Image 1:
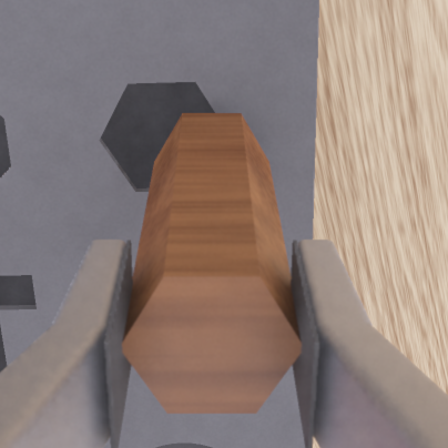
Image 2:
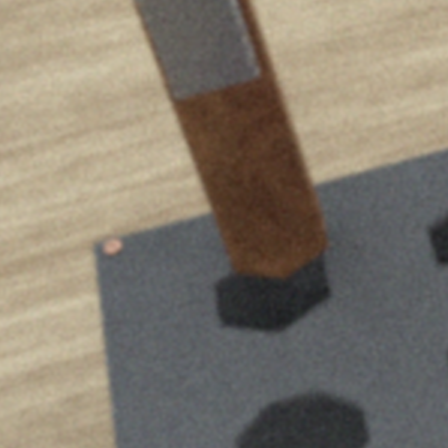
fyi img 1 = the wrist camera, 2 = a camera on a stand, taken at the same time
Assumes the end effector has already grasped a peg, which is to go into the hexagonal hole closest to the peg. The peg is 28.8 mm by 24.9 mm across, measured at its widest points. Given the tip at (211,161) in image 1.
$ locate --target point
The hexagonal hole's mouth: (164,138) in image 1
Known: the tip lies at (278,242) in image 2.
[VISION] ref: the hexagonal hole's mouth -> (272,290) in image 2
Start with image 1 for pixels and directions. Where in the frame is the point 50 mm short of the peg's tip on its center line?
(211,247)

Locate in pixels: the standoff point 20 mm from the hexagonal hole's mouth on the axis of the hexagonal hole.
(160,166)

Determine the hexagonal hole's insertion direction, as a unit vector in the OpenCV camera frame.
[0.00, -0.43, 0.90]

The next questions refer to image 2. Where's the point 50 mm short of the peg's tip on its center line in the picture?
(225,91)

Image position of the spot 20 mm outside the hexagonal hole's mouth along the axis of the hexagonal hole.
(252,232)

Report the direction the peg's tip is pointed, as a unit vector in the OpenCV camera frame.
[0.15, 0.73, 0.66]

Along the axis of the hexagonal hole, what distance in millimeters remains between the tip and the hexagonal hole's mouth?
5.1 mm

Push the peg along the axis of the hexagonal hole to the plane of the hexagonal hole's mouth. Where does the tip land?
(283,256)

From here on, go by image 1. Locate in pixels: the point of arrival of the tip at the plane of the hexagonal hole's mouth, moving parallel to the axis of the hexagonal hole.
(211,154)

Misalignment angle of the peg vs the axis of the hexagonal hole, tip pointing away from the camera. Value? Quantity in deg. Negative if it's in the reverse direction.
1

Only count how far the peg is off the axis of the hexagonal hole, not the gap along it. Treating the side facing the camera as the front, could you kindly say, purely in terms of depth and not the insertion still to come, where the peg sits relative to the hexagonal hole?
Behind it

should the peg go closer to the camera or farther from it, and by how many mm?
closer to the camera, 3.3 mm

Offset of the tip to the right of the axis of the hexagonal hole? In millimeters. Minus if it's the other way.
12.3

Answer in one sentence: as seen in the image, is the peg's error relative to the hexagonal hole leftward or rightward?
Its error is rightward.

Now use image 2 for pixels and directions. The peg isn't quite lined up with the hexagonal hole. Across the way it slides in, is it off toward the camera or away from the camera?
away

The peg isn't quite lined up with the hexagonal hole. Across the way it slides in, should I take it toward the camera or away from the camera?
toward
